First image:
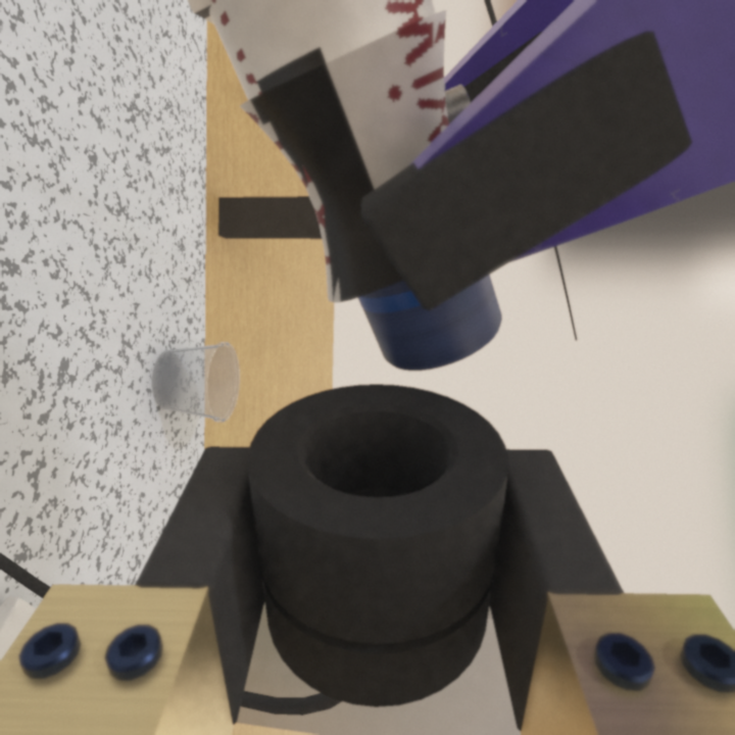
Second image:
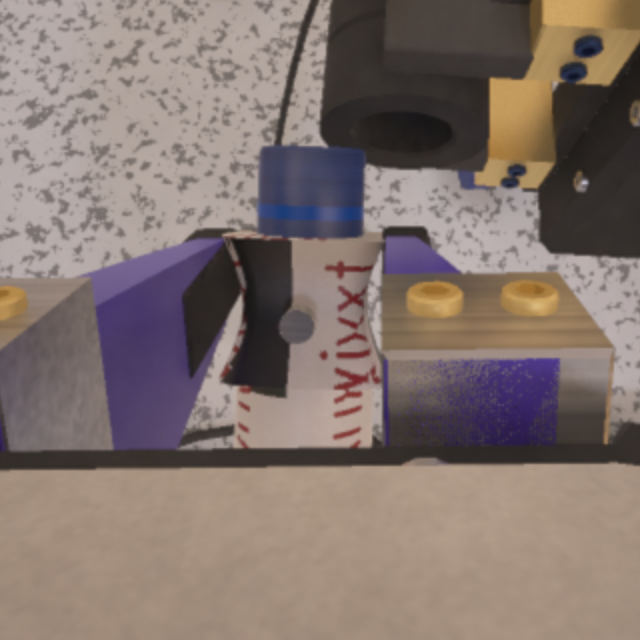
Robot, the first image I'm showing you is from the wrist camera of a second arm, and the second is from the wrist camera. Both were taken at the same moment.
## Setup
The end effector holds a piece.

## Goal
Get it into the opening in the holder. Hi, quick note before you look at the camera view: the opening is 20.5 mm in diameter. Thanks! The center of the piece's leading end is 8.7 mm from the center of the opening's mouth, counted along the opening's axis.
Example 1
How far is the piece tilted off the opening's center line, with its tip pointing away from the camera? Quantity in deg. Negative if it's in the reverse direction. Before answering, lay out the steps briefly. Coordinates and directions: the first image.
If it were straight, the piece would be seen about 67° from end-on
It's seen about 65° from end-on
Its tail end leans 67 - 65 = 2° closer to the camera, so its tip points farther from the camera
So: 2

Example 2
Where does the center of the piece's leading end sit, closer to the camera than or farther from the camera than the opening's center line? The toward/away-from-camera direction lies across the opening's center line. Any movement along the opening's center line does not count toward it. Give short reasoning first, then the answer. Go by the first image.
The first image: tip at (442, 337), opening at (377, 444)
The second image: tip at (313, 148), opening at (404, 136)
Let g be the gap along the axis, d the offset away from the first image's camera, and s the offset to the right in the first image
s ≈ 9.1 mm
In the first image it looks 17.1 mm out along the axis: 0.82 g + 0.57 d - 0.04 s = 17.1
In the second image it looks -17.0 mm across the axis (right is positive): -0.99 d + 0.11 s = -17.0
Solving: g = 8.7 mm, d = 18.2 mm
So: farther

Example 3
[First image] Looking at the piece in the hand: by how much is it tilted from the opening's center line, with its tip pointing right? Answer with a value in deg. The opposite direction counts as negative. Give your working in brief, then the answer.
Tip at (442, 337)
30 mm back along its center line: (374, 153)
If it were straight, that would be at (454, 136)
The difference has a component of 79.4 px left
At about 7.28 px/mm, that's 79.4 / 7.28 = 10.9 mm
Its tail end leans asin(10.9 / 30) = 21° that way, so its tip points right
So: 21

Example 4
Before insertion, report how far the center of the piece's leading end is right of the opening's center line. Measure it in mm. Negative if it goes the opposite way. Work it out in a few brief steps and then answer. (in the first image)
Tip at (442, 337), opening at (377, 444)
Gap along the axis ≈ 8.7 mm
Pushed straight in, it lands at (439, 385)
Its miss has a component of 59.3 px right
Scale that way ≈ 6.51 px/mm
Offset = 59.3 / 6.51 = 9.1 mm
So: 9.1
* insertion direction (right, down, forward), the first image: [0.01, 0.90, 0.43]
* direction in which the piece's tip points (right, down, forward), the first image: [0.37, 0.83, 0.41]
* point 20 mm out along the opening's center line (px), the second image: (400, 227)
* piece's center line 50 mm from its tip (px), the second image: (304, 411)
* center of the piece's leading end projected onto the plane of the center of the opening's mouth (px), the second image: (317, 107)
